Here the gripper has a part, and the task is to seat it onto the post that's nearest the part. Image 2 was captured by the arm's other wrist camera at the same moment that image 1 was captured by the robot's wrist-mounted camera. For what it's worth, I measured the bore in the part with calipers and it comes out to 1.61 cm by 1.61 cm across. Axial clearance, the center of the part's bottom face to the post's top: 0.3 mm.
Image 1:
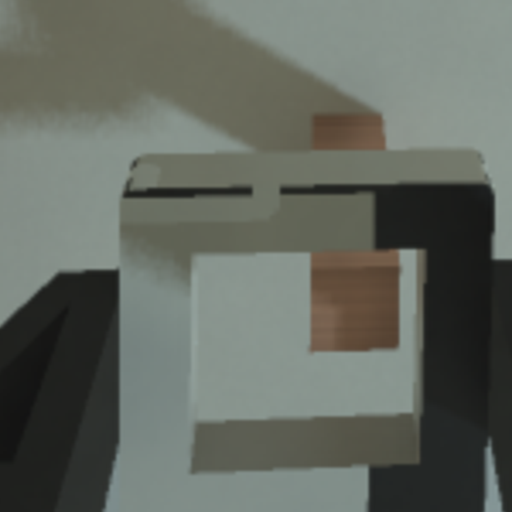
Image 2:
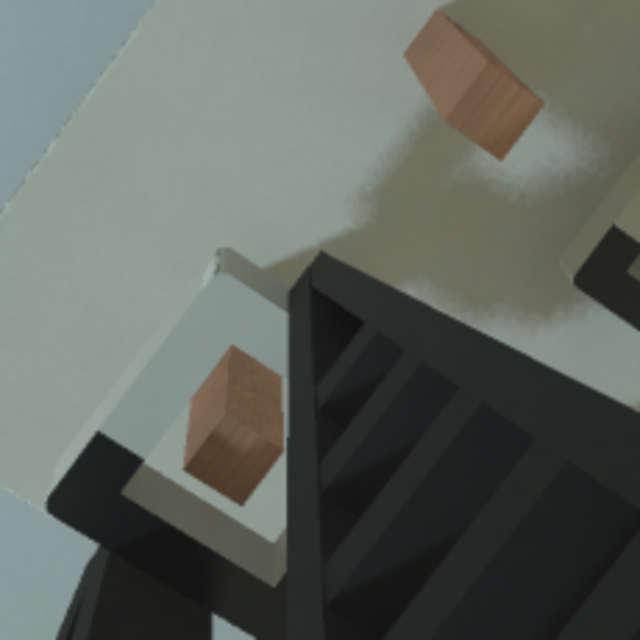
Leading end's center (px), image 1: [307, 315]
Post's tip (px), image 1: [355, 309]
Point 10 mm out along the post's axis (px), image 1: [358, 383]
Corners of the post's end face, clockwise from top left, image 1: [311, 268], [400, 266], [398, 349], [309, 352]
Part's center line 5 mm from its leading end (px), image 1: [307, 351]
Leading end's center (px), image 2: [254, 429]
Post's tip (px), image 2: [233, 460]
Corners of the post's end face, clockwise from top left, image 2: [225, 412], [284, 450], [242, 507], [182, 470]
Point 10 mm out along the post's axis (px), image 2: [231, 524]
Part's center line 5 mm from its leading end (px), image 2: [253, 459]
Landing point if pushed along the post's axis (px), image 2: [254, 428]
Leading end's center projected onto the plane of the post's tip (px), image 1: [307, 314]
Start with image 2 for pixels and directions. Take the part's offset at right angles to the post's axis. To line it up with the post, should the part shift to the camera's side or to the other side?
the other side
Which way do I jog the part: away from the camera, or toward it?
away
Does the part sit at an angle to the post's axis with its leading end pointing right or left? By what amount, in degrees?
0°
